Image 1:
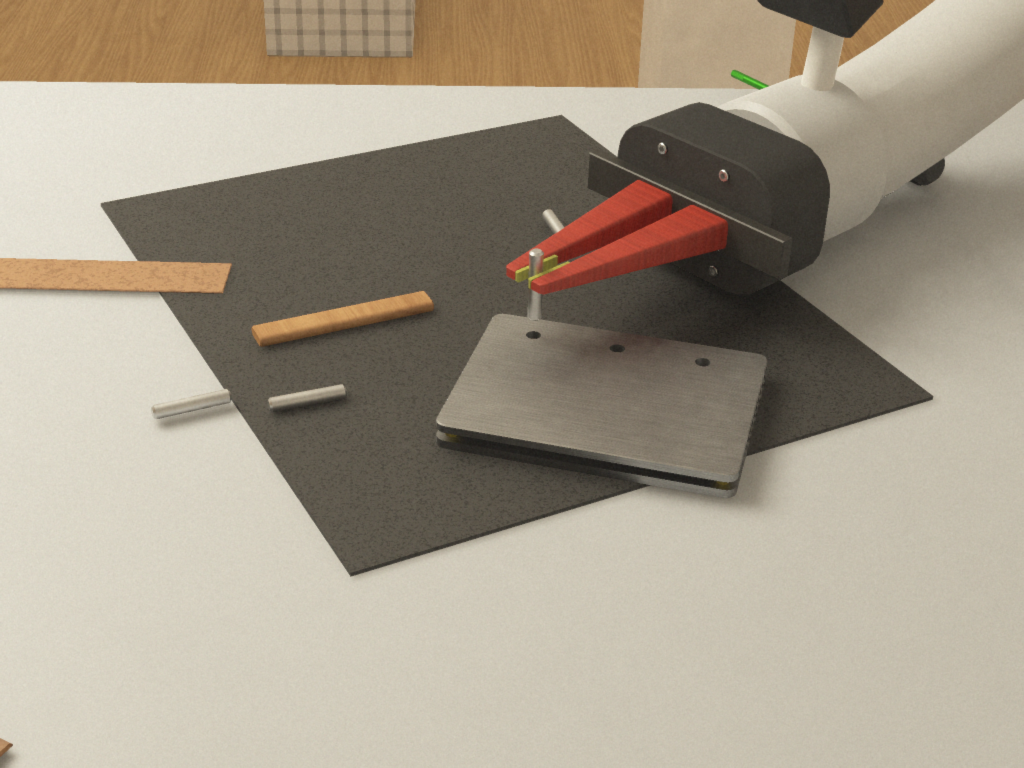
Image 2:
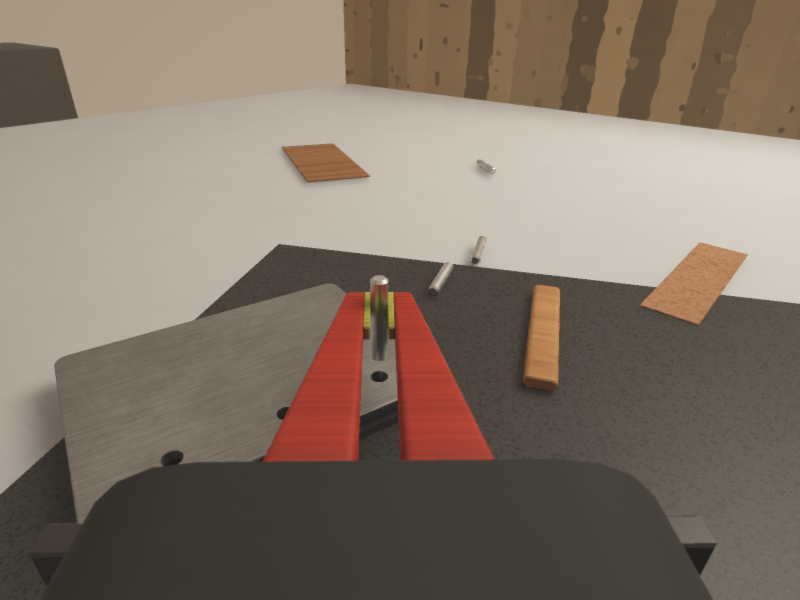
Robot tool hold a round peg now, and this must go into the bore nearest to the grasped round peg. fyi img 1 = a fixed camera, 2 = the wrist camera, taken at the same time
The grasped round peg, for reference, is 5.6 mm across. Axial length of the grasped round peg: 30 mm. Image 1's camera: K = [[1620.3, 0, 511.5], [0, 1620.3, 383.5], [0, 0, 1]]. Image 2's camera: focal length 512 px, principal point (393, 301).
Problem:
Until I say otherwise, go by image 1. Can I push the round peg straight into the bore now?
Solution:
Yes. It's lined up and straight, so push it straight in.
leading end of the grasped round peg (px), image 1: (534, 318)
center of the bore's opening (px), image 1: (533, 335)
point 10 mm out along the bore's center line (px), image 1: (534, 313)
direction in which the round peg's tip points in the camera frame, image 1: [-0.02, 0.84, 0.54]
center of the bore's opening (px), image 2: (379, 376)
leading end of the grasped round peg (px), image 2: (378, 358)
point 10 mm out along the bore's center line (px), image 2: (379, 352)
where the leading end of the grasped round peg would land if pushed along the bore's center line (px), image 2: (378, 376)
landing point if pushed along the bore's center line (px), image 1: (533, 335)
